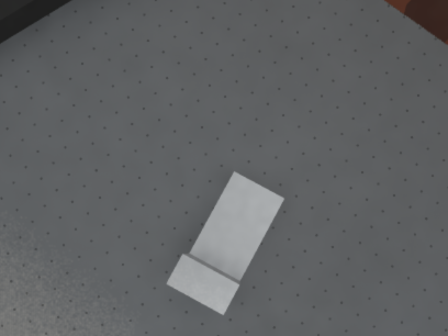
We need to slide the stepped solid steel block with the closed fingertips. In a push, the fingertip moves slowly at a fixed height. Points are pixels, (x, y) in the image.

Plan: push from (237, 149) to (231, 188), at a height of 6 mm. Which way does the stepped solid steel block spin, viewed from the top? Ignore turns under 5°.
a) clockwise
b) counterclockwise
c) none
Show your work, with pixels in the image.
In the image, it goes mostly down.
The center of mass is at (219, 258).
The push's line passes through the center of mass.
Pushing down, through the center of mass, slides it with almost no turn.
Answer: c
